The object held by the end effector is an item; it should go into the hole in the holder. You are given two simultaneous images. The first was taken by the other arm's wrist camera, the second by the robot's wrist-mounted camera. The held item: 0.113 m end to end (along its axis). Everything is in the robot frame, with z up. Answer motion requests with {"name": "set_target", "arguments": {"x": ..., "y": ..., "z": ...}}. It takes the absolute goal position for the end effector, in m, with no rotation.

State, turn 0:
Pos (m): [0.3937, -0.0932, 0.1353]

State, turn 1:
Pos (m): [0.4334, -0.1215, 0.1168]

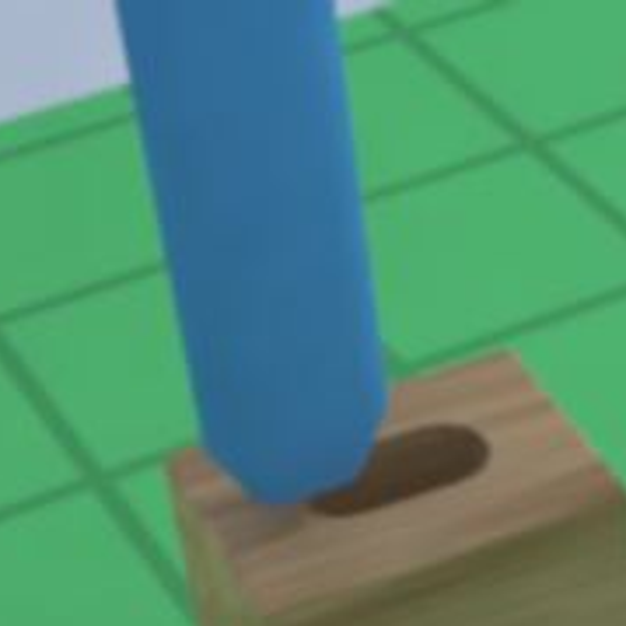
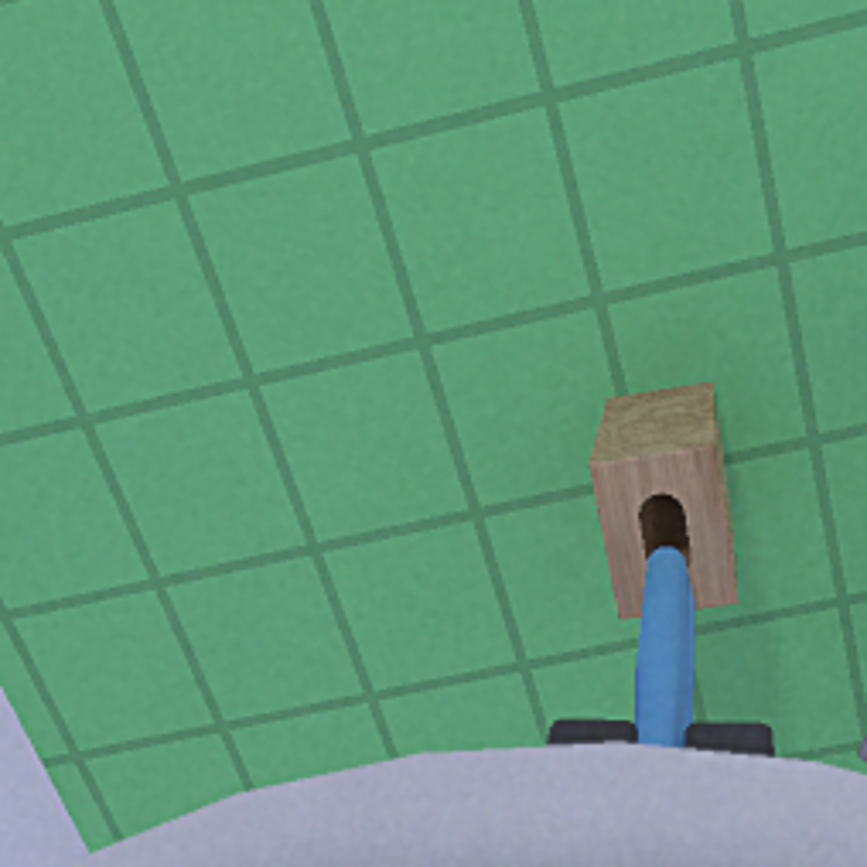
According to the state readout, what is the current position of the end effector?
[0.4334, -0.1215, 0.1168]
